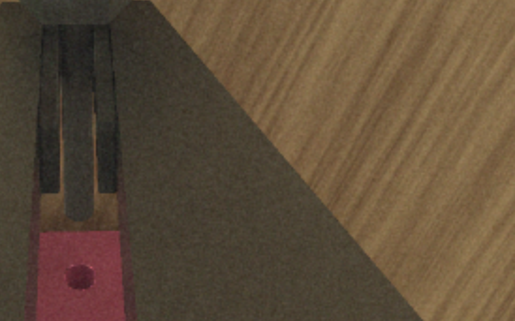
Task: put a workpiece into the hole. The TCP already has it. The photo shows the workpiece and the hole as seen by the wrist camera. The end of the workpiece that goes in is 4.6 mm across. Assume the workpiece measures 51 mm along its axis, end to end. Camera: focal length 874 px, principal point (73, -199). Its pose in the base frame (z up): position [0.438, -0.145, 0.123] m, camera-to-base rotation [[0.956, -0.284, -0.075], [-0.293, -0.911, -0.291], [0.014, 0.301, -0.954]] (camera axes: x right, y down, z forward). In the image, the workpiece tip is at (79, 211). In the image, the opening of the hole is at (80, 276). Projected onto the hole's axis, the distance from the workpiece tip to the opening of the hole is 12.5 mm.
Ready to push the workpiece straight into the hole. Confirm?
Yes. It's lined up and straight, so push it straight in.
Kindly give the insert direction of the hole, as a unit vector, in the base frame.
[-0.28, -0.96, 0.00]
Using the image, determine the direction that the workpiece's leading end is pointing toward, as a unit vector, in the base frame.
[-0.28, -0.96, 0.00]
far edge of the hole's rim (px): (79, 263)
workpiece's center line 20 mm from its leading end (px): (77, 99)
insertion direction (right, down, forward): [0.01, 0.95, 0.30]
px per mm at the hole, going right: 6.4
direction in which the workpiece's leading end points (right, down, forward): [0.01, 0.95, 0.30]
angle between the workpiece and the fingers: 90°
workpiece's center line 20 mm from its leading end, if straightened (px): (77, 99)
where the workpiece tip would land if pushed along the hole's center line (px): (79, 276)
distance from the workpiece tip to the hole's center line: 0.0 mm
